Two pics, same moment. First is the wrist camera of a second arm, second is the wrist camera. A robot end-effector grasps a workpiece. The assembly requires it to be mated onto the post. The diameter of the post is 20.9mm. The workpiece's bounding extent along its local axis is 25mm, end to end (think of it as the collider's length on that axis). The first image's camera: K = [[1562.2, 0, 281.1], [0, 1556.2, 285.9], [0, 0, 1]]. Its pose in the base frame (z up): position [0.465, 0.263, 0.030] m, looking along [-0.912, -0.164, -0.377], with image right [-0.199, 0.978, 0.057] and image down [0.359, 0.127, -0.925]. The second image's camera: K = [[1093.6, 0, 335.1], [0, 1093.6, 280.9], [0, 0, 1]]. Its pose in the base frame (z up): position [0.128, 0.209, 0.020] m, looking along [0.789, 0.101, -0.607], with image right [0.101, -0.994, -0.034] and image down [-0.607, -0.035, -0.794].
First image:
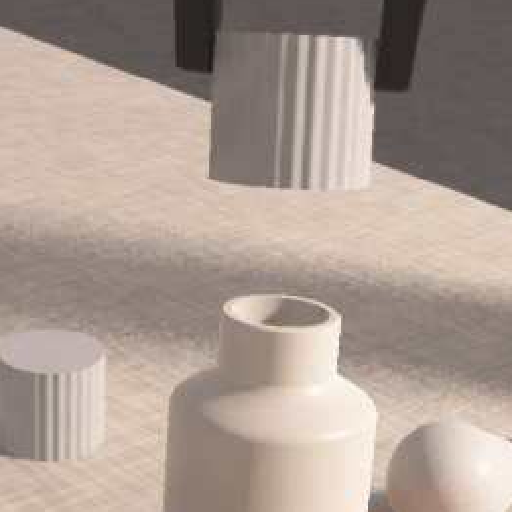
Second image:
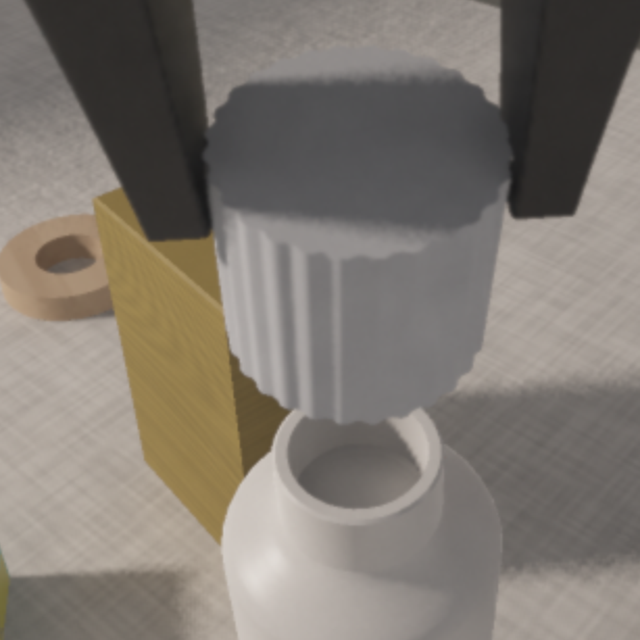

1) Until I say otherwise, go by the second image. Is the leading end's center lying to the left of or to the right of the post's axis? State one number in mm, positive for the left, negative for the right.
-0.4
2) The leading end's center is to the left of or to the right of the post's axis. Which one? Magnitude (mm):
0.4 mm right
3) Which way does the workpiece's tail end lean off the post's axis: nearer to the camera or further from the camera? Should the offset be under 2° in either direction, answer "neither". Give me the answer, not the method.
Nearer
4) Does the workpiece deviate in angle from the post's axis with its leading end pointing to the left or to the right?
Left
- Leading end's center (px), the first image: (288, 181)
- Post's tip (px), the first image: (281, 311)
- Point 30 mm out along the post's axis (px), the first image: (294, 142)
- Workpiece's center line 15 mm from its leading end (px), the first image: (293, 92)
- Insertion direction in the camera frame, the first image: [-0.08, 0.96, 0.28]
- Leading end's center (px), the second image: (355, 314)
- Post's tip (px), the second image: (357, 449)
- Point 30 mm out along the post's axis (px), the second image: (349, 266)
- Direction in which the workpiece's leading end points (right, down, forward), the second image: [0.01, 0.64, 0.77]
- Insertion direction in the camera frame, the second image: [0.04, 0.73, 0.69]
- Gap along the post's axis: 23.1 mm
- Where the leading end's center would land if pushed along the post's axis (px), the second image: (361, 450)
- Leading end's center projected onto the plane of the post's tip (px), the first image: (278, 311)
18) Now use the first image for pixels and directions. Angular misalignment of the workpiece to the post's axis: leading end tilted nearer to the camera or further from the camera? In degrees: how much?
7° nearer
